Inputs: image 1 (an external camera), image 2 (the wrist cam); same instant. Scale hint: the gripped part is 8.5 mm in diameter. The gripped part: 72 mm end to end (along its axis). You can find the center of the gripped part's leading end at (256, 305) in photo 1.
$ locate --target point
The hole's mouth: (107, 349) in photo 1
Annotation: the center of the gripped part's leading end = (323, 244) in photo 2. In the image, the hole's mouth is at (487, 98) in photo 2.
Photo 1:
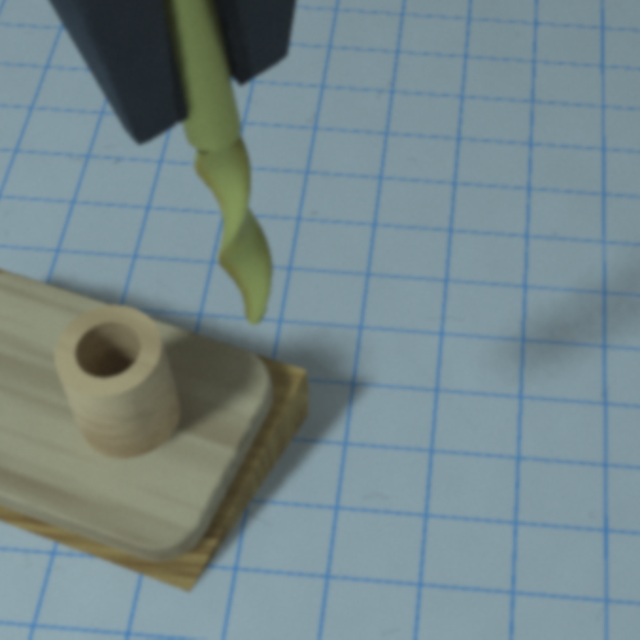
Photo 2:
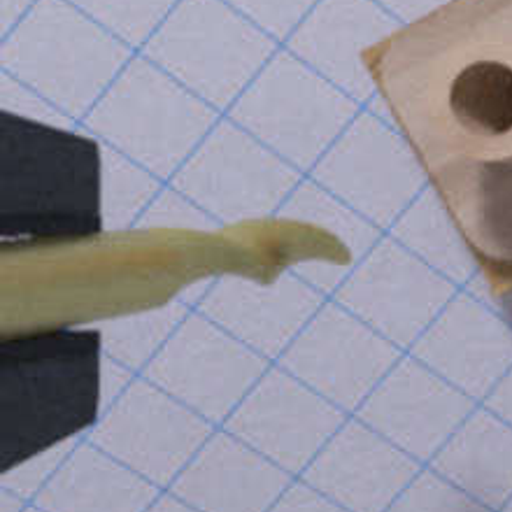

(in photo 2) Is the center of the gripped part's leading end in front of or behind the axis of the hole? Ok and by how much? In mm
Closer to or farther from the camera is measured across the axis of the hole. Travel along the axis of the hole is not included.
15.3 mm behind

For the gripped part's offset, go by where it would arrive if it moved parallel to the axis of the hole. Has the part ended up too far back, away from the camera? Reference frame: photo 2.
Yes

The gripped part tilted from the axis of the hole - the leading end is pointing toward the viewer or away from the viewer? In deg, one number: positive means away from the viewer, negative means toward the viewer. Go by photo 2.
5.8

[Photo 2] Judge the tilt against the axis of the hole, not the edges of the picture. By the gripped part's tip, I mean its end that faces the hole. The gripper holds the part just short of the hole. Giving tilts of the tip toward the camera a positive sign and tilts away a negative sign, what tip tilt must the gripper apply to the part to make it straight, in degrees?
+5.8°

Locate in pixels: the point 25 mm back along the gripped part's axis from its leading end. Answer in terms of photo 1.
(230, 200)

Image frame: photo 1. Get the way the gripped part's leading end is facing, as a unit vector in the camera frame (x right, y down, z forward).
[0.12, 0.68, 0.72]

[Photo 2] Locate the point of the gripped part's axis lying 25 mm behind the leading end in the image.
(220, 258)

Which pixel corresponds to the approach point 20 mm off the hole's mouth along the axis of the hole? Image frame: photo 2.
(421, 83)

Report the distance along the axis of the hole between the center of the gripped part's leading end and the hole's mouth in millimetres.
12.4 mm

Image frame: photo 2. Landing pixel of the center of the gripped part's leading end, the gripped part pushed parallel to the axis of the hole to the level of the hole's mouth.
(372, 241)

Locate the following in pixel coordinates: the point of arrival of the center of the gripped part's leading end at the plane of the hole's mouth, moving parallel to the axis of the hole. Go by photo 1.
(265, 346)
